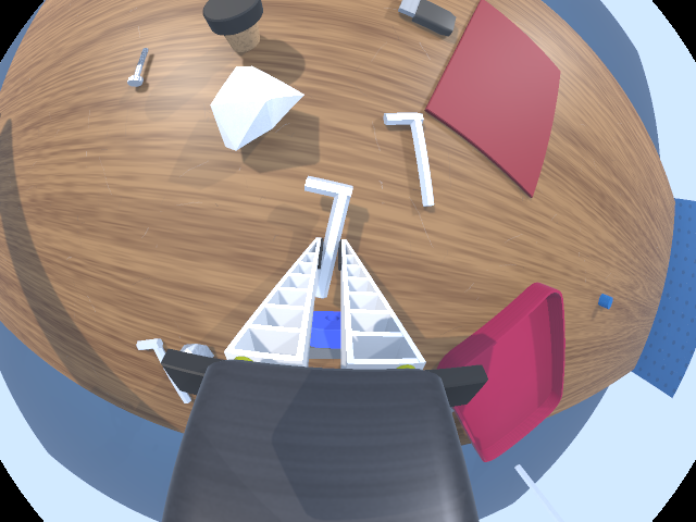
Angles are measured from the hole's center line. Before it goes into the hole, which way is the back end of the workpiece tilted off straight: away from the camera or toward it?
The back end is tilted 4° away from the camera.
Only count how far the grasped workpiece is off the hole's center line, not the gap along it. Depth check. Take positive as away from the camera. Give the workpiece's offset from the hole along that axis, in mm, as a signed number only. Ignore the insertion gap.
-4.4
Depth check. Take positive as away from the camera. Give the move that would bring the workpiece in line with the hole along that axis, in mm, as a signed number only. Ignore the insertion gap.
+4.4
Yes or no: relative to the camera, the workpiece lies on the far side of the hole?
No
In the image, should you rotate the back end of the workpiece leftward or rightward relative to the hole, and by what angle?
Leftward, 9°
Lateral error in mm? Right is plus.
-7.6 mm
